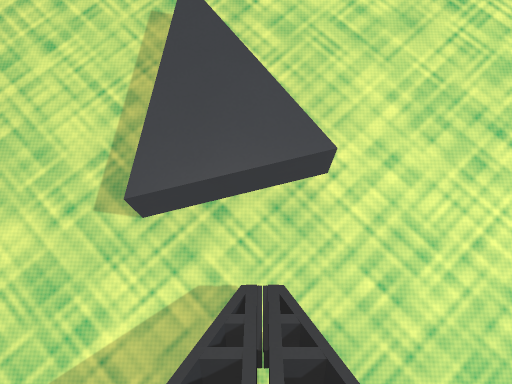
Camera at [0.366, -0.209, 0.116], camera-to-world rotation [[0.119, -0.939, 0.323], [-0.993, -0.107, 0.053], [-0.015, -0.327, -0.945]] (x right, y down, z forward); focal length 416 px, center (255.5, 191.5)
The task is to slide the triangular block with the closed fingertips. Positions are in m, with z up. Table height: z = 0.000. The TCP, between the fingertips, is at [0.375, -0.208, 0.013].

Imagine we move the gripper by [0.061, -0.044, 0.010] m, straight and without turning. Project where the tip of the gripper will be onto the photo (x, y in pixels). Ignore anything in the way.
[457, 74]

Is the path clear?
Yes.
